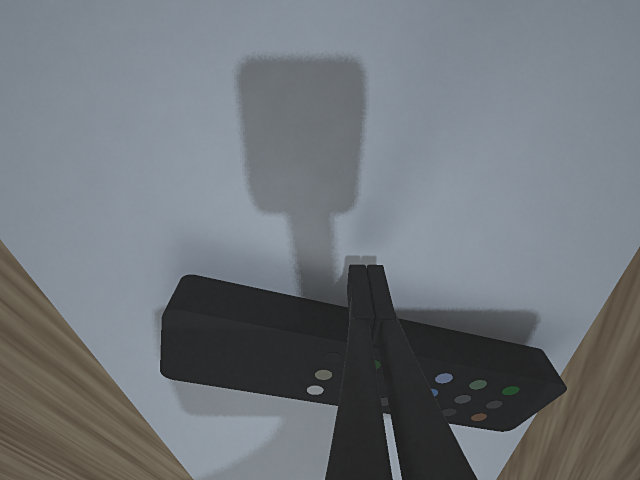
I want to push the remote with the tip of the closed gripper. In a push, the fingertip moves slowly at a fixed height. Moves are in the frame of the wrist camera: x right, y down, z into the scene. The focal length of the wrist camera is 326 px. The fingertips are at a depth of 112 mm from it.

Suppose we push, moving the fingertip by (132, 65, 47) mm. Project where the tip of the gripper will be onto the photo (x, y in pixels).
(621, 399)

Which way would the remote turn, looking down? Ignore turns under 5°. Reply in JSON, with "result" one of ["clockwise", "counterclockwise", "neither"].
{"result": "neither"}
